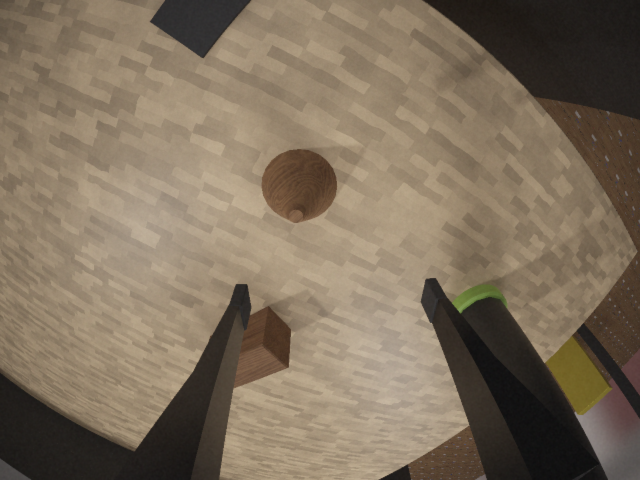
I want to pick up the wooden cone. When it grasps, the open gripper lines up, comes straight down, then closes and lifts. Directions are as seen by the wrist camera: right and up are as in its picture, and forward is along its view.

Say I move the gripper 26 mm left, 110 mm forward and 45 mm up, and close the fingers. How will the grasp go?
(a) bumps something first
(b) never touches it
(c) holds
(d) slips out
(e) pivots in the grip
c

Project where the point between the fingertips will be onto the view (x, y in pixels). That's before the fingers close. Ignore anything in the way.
(297, 213)

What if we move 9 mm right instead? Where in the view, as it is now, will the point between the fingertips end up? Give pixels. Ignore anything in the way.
(357, 294)

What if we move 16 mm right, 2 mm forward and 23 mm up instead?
(373, 242)

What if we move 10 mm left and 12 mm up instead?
(314, 267)

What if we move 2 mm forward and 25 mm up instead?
(337, 237)
